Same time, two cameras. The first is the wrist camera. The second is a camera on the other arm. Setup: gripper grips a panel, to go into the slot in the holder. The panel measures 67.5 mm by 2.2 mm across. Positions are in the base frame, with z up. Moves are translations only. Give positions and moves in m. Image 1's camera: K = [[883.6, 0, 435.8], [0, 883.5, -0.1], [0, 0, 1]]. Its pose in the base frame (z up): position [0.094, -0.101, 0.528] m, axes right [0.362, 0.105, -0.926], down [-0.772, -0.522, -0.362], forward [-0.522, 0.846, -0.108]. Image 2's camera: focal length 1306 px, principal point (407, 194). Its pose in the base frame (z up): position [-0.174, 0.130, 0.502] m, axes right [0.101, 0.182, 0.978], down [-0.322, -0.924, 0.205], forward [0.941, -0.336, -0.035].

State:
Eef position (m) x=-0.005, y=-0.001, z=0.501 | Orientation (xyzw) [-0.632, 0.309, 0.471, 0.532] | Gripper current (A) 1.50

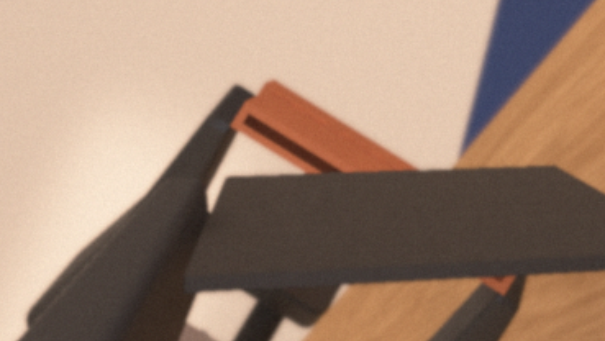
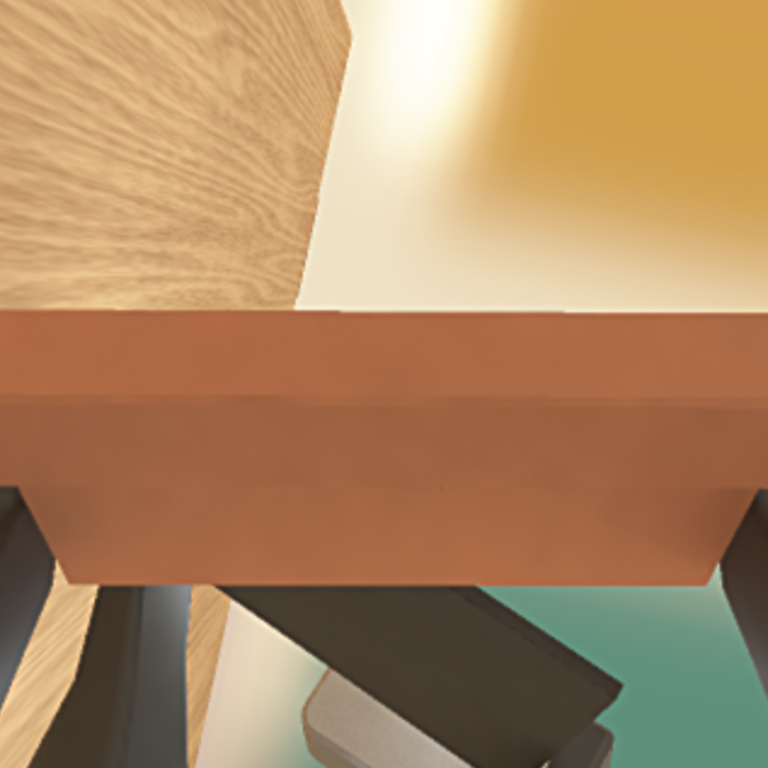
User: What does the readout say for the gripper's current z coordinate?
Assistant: 0.501
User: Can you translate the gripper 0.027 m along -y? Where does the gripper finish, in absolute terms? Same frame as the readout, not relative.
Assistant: x=-0.005, y=-0.028, z=0.501
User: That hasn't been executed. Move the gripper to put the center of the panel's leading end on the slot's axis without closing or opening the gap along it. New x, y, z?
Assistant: x=-0.013, y=-0.006, z=0.502
